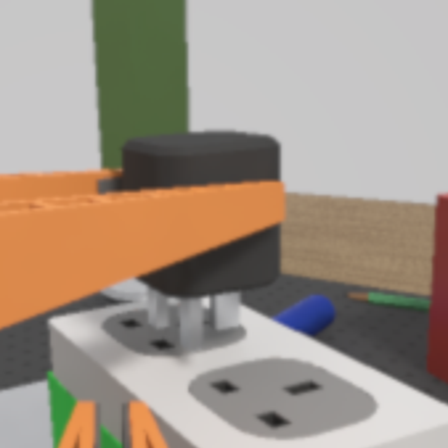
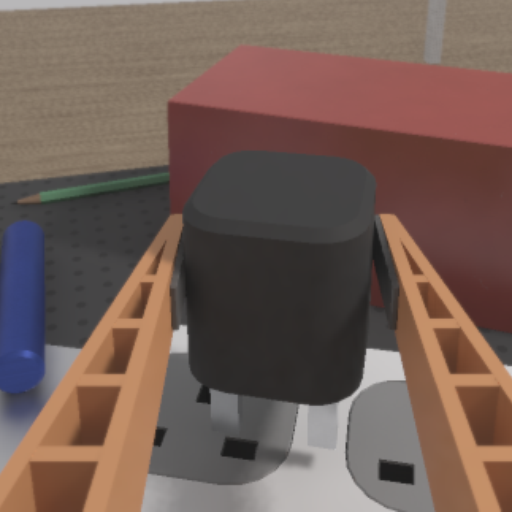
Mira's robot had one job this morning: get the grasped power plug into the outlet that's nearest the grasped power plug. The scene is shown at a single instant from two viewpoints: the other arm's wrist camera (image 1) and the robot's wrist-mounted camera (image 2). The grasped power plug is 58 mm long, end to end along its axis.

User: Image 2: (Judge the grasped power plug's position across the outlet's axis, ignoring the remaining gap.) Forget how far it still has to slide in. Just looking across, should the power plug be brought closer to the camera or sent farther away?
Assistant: farther away
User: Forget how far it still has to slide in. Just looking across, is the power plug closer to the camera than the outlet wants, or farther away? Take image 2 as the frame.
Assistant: closer
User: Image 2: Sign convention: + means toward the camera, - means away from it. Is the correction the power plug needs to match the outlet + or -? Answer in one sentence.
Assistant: The correction is -.
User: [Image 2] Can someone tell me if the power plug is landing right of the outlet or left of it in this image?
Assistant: It's landing right of it.
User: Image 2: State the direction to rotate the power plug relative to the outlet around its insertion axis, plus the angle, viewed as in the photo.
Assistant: counterclockwise, 2°
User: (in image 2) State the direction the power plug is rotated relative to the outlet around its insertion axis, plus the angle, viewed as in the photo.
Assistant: clockwise, 2°
